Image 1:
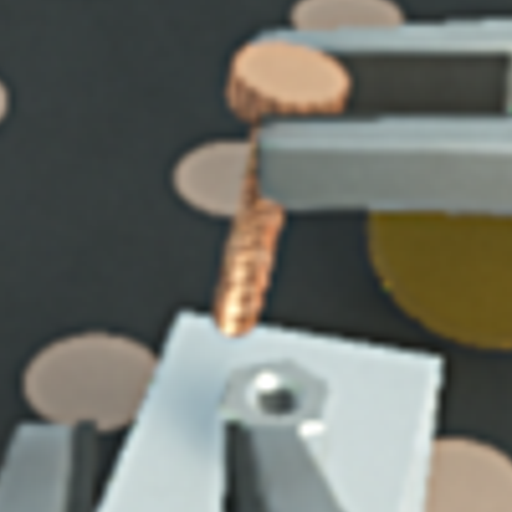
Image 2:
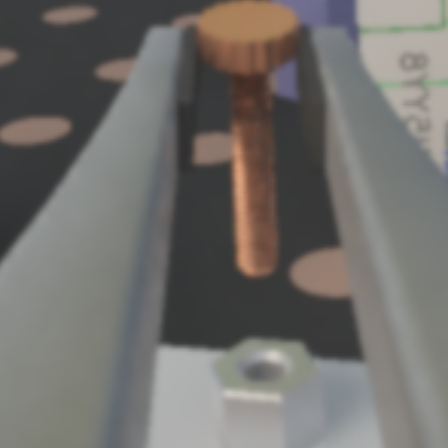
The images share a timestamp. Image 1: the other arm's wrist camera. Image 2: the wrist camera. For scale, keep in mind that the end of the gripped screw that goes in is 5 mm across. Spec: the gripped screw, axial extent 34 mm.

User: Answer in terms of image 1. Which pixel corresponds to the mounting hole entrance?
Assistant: (276, 395)

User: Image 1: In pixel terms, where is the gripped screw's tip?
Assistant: (233, 324)

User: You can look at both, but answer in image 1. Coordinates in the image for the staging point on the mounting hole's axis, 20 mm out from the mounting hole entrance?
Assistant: (282, 263)

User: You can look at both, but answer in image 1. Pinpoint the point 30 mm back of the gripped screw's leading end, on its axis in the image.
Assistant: (283, 106)

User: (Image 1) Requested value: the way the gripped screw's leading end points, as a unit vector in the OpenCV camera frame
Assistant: [-0.15, 0.80, 0.58]

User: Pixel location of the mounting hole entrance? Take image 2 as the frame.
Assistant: (264, 366)

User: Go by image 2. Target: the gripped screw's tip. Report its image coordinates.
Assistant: (257, 264)

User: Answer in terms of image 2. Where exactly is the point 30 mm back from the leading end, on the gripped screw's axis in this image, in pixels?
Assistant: (249, 52)

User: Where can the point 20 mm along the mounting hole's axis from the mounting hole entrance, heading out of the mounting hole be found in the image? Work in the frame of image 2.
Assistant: (253, 216)

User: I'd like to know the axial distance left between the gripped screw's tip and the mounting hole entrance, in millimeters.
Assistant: 11 mm

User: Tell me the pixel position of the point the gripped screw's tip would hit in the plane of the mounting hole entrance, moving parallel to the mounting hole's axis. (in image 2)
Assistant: (262, 343)

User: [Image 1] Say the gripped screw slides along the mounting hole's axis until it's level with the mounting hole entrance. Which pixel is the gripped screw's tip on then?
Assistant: (231, 395)

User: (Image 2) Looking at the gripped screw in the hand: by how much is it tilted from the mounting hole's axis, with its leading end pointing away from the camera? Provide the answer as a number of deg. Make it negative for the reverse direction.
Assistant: 9

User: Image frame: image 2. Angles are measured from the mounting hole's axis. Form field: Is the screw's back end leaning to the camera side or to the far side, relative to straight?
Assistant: The back end leans 9° to the camera side.

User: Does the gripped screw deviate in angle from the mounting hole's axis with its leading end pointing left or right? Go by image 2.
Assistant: Left

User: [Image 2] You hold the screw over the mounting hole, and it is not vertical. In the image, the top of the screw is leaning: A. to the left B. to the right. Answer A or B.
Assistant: B

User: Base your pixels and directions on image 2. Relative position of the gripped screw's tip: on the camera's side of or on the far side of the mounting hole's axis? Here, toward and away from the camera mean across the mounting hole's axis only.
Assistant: Far side

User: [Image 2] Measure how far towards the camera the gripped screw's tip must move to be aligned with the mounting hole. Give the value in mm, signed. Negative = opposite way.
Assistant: 5

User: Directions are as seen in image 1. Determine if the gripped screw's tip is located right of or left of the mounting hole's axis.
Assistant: Left

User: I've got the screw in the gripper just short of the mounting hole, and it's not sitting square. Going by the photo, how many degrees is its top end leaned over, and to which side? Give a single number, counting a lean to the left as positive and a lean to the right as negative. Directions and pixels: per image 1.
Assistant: -9°

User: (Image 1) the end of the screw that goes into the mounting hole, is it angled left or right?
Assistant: left
